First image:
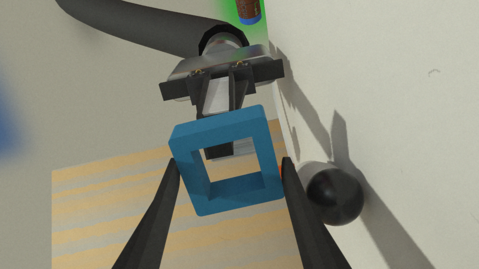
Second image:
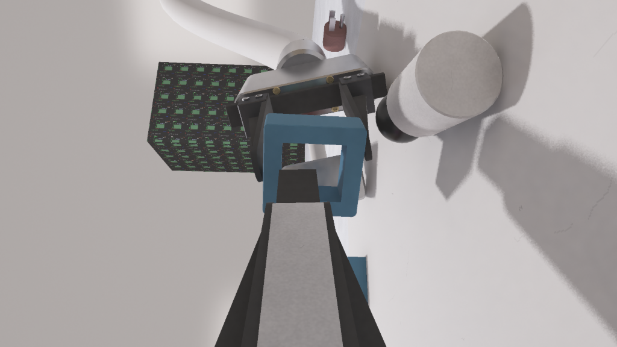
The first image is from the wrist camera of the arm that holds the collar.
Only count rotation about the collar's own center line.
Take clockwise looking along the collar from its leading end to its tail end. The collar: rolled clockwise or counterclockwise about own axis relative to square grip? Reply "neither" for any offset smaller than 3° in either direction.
clockwise
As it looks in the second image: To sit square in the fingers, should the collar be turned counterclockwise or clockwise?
counterclockwise
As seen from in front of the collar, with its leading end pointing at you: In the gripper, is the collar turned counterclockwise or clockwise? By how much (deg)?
15° clockwise
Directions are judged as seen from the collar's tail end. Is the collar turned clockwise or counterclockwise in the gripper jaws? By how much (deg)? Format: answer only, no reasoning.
15° counterclockwise
